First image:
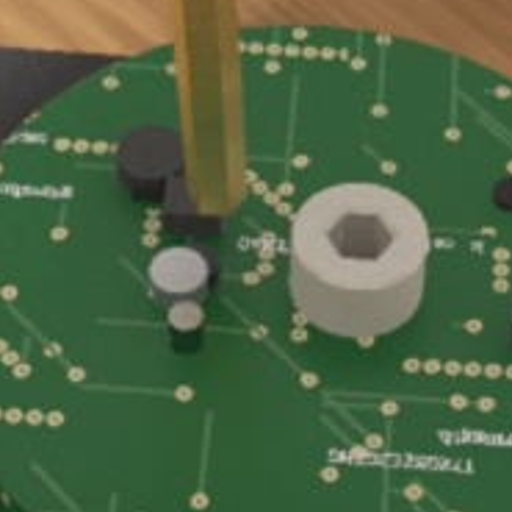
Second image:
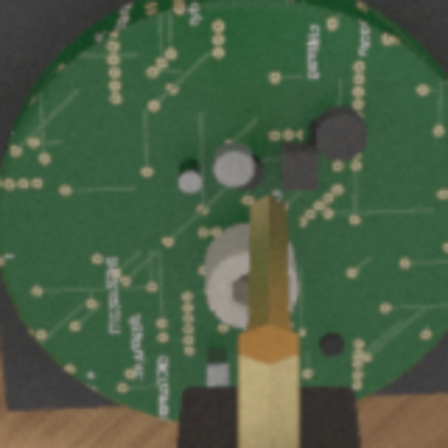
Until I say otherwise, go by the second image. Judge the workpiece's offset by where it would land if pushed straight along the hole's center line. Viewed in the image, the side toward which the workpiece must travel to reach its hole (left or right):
Left
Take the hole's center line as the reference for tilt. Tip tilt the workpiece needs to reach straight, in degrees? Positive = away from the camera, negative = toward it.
-2°
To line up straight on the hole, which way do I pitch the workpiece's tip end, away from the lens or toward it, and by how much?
Toward the lens, 2°
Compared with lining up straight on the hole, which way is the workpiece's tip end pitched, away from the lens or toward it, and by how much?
Away from the lens, 2°
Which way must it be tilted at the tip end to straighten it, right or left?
left
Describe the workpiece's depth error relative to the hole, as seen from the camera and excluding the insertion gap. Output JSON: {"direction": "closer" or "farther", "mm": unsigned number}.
{"direction": "closer", "mm": 14.3}
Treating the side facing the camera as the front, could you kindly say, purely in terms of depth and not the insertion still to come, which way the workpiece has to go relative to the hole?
Toward the back
